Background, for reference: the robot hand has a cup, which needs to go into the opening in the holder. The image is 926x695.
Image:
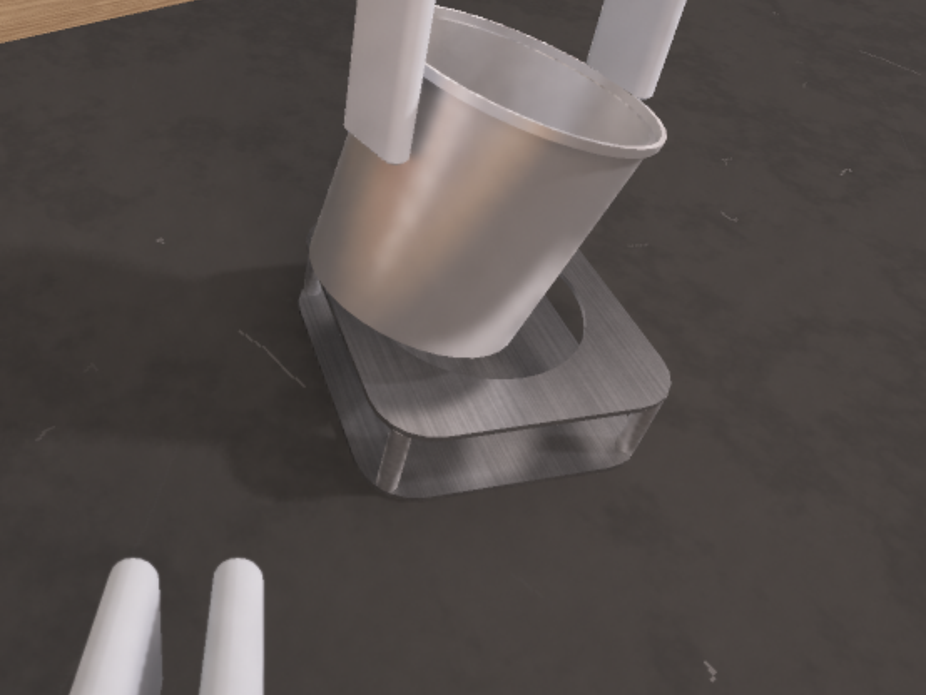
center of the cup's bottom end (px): (412, 282)
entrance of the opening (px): (472, 295)
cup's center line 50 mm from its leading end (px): (510, 94)
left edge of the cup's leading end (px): (313, 236)
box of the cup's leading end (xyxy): [309, 220, 513, 357]
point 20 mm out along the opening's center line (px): (492, 233)
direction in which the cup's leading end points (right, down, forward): [-0.32, 0.77, 0.55]
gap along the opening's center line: 7.3 mm
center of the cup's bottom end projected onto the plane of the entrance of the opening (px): (407, 305)
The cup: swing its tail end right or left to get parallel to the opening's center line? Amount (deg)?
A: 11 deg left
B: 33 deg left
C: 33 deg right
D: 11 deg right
A
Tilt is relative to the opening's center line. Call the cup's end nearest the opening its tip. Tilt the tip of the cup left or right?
Right
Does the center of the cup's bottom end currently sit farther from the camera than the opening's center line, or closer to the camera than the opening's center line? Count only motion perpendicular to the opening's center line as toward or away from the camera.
closer
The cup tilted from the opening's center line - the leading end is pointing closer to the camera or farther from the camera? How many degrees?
closer, 11 deg
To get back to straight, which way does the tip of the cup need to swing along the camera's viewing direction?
Away from the camera
